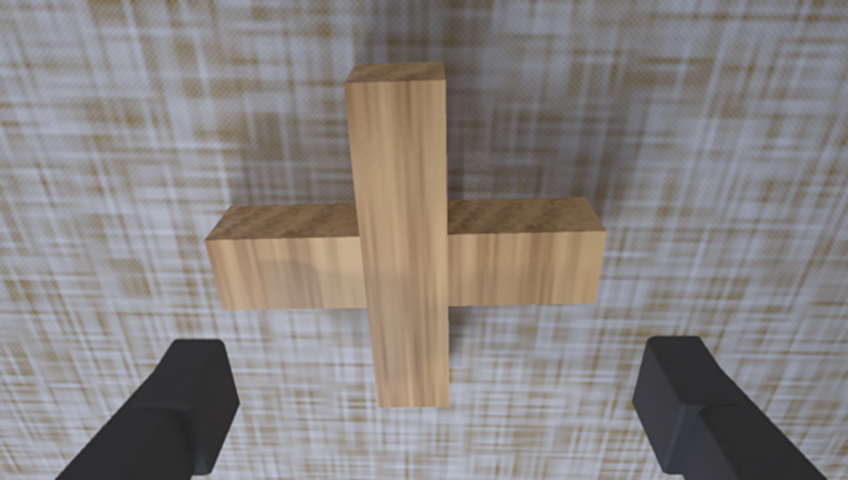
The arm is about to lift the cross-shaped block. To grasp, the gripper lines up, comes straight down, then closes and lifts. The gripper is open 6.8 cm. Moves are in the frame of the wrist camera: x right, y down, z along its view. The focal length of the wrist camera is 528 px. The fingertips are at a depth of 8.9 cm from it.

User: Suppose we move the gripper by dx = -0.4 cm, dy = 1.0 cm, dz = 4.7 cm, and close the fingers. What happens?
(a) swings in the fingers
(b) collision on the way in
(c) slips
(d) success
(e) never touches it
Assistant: d

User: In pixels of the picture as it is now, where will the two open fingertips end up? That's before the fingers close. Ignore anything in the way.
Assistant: [282, 365] and [546, 364]

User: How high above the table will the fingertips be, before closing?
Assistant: 0.8 cm

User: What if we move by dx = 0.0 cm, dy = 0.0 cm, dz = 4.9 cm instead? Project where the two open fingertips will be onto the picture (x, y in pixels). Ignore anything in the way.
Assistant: [301, 325] and [561, 323]

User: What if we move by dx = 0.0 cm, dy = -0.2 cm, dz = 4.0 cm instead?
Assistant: [292, 324] and [571, 322]

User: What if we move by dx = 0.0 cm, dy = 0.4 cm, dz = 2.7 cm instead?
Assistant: [278, 359] and [587, 357]
